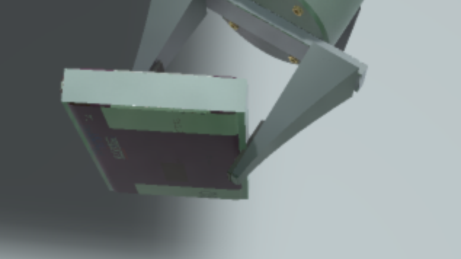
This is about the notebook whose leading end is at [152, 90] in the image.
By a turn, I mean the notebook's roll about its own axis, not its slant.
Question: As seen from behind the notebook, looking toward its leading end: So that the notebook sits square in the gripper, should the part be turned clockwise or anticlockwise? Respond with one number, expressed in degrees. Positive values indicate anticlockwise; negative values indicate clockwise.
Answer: 28

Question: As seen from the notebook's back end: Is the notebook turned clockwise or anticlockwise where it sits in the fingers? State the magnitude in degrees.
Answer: Clockwise, 28°

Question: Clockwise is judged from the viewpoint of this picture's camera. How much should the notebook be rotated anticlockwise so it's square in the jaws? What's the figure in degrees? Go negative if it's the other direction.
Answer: -28
